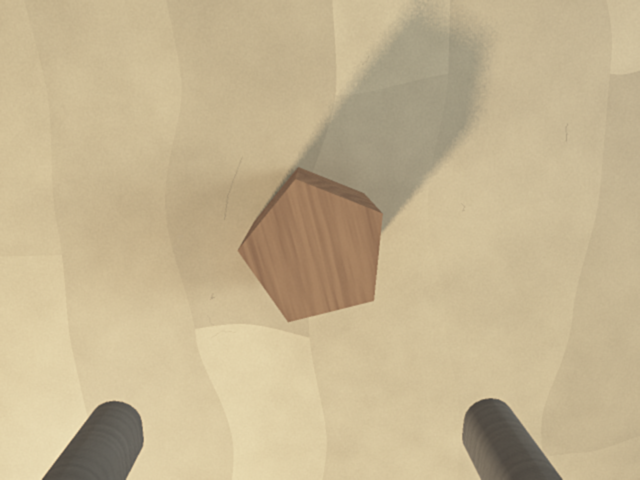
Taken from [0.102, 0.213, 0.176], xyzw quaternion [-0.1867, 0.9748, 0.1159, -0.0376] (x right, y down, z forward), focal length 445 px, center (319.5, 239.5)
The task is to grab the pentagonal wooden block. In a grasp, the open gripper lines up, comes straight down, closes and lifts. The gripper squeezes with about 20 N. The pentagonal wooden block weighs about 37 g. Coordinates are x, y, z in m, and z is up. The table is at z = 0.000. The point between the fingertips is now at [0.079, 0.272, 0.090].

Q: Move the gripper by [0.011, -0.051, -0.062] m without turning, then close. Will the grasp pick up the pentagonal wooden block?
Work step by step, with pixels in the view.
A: Open fingertips: [223, 165] and [434, 168]
Their height above the table: 0.027 m
Way in: clear.
The fingers overlap it by 0.017 m from their tips.
They only catch its edge, so the first finger pushes it aside.
Answer: No.

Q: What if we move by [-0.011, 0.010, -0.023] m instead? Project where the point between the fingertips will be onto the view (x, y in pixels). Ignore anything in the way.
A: [330, 413]

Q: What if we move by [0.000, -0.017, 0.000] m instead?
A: [334, 359]

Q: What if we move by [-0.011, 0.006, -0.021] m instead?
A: [333, 405]

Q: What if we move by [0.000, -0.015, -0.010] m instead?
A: [327, 346]
